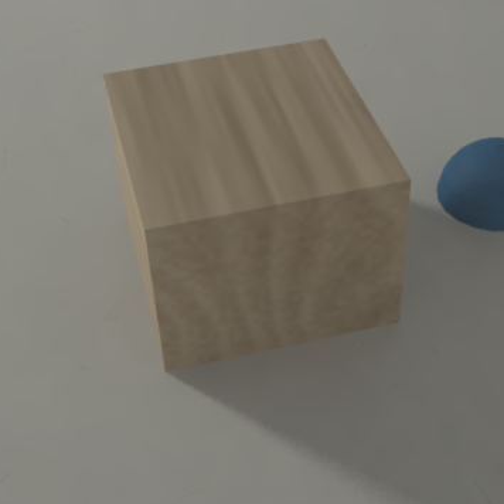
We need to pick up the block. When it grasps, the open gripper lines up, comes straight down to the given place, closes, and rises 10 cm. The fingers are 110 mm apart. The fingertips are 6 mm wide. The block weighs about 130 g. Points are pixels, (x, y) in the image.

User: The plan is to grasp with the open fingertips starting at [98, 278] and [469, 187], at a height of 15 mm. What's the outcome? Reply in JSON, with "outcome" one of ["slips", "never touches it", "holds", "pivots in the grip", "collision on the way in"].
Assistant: {"outcome": "holds"}
